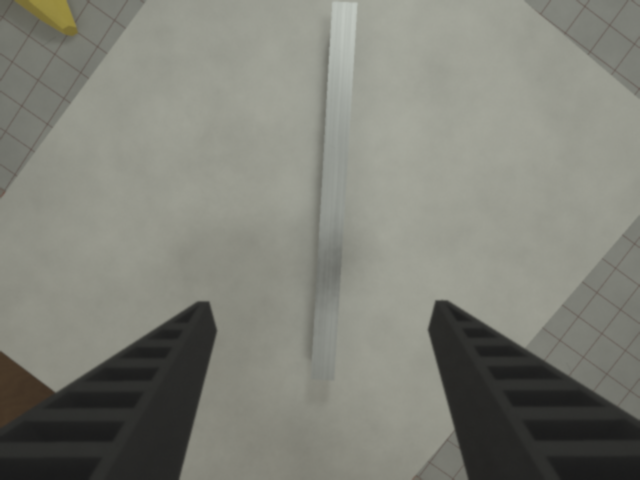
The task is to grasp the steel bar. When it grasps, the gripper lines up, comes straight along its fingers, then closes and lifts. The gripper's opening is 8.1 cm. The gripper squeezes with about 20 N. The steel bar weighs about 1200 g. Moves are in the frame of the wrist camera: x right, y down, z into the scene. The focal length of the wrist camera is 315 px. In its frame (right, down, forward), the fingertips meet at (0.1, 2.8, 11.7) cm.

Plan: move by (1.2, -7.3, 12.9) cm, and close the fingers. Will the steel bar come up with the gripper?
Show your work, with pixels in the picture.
Open fingertips: (284, 183) and (388, 182)
Their height above the table: 1.6 cm
Way in: clear.
The fingers overlap it by 2.2 cm from their tips.
Width at the pads: 1.9 cm
Once gripped, the pads press on it head-on.
Weight: about 1200 g
Center of mass: (332, 198)
The pads can hold that.
Answer: Yes.

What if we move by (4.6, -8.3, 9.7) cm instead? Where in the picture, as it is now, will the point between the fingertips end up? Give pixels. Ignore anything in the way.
(388, 159)
